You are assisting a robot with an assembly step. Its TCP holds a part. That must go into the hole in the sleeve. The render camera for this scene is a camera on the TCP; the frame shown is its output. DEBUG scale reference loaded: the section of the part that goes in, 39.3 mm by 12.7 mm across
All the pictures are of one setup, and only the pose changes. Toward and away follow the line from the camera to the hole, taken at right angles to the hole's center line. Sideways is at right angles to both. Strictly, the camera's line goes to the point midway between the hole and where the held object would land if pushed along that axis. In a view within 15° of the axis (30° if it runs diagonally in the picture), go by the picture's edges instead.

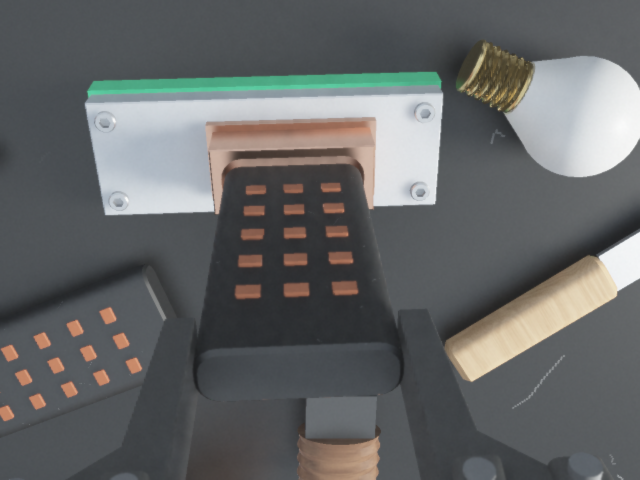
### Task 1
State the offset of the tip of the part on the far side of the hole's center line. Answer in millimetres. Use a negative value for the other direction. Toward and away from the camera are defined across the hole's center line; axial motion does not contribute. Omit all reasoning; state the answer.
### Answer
0
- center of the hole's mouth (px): [293, 181]

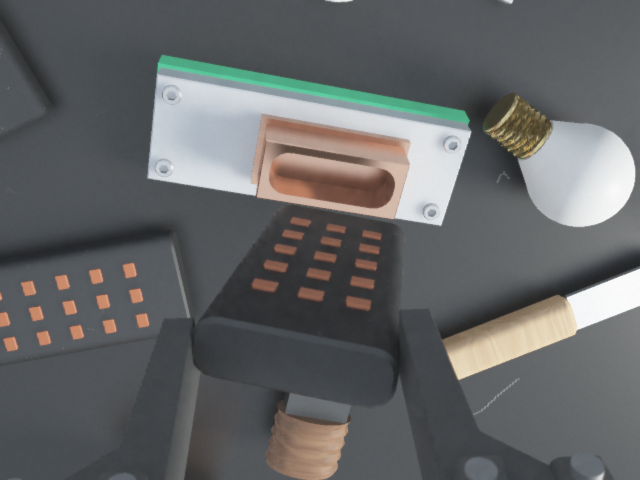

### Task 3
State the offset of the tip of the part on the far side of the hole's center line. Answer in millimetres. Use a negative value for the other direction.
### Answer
4
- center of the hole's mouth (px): [332, 181]

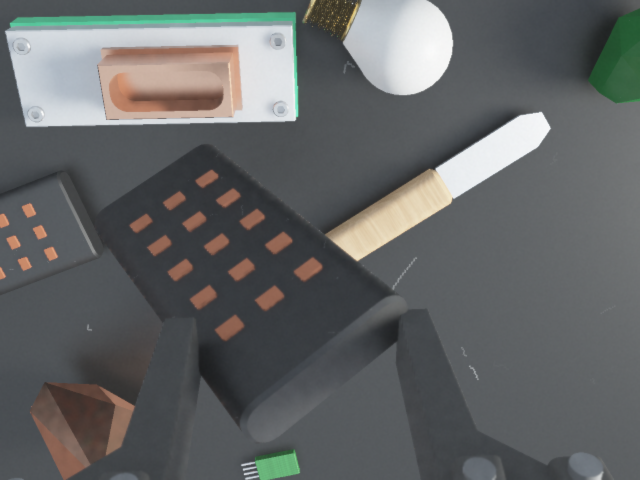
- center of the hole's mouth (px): [166, 91]

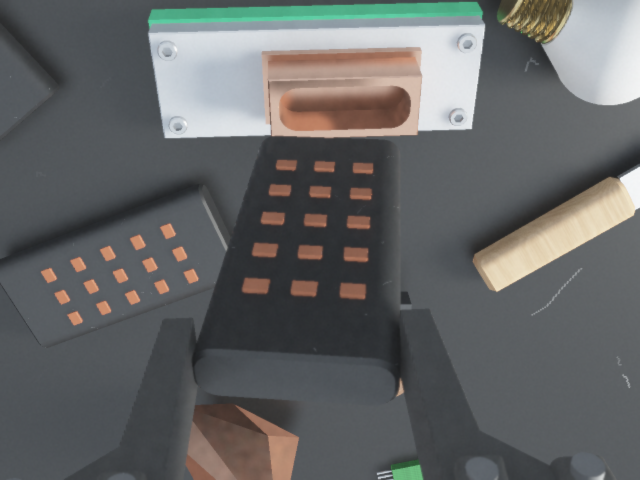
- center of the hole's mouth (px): [345, 108]

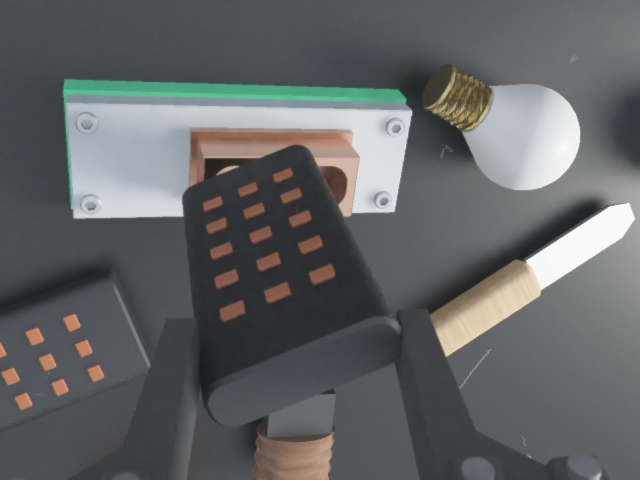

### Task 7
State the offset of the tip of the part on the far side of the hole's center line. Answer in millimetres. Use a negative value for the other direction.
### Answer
-10
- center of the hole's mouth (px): [281, 188]

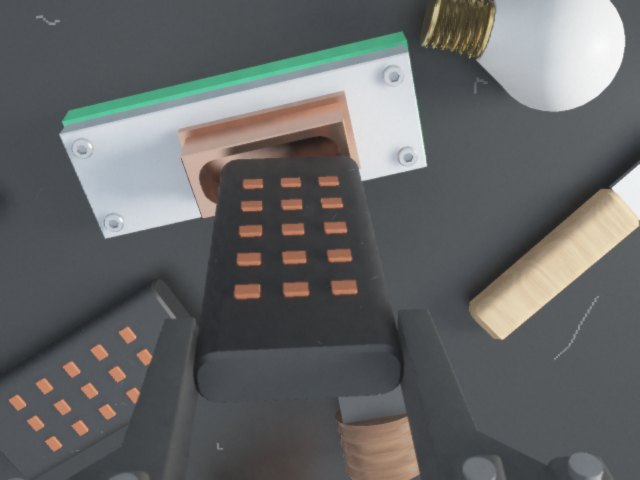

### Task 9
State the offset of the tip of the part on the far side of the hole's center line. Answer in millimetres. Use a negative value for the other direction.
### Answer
1
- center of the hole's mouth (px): [270, 171]

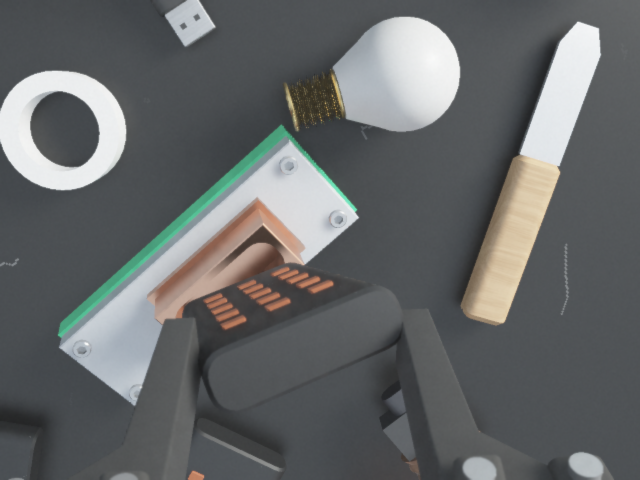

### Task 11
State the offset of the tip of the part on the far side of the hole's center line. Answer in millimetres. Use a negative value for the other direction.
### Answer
-5
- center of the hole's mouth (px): [230, 292]

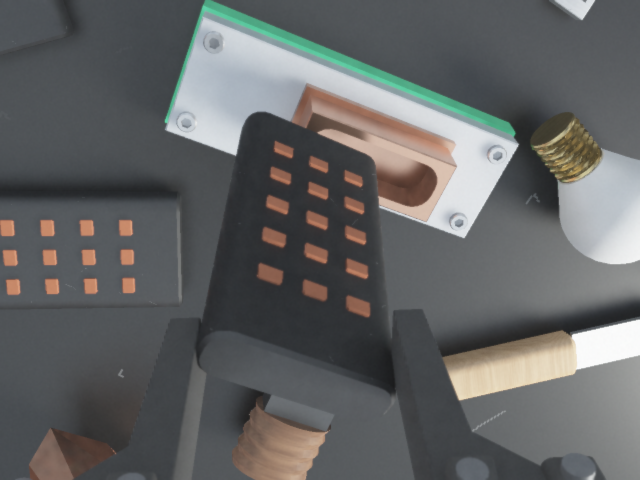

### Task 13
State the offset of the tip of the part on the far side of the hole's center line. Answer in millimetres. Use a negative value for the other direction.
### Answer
-14
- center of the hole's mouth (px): [372, 169]
